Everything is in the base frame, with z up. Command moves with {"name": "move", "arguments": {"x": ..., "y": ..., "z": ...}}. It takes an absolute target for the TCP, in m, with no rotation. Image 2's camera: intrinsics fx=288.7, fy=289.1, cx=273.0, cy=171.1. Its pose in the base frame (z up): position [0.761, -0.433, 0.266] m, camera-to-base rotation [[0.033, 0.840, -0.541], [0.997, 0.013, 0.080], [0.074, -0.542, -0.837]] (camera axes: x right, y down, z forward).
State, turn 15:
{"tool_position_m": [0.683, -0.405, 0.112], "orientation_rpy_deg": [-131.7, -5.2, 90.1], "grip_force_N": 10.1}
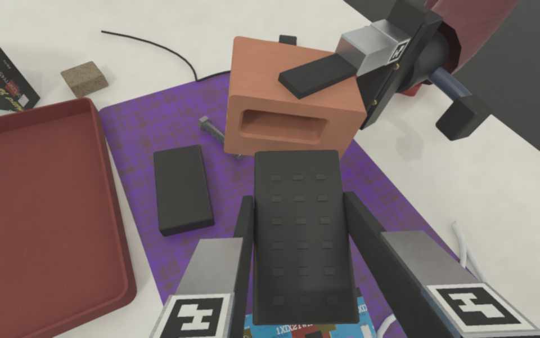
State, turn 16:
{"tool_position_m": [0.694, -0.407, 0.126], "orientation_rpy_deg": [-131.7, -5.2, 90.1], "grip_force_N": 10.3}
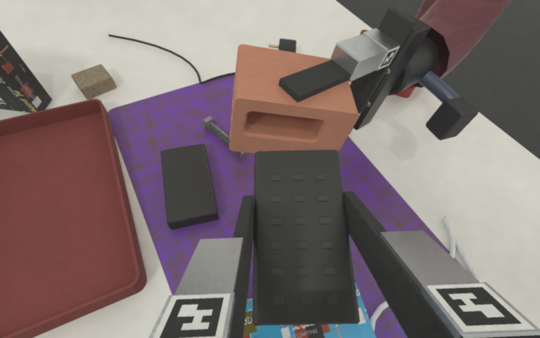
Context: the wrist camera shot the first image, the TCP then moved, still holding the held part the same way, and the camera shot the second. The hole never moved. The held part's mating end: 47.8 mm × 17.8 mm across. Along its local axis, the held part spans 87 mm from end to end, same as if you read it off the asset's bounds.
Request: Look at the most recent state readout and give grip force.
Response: 10.3 N
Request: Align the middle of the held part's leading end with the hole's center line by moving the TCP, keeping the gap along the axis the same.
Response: {"name": "move", "arguments": {"x": 0.694, "y": -0.413, "z": 0.124}}
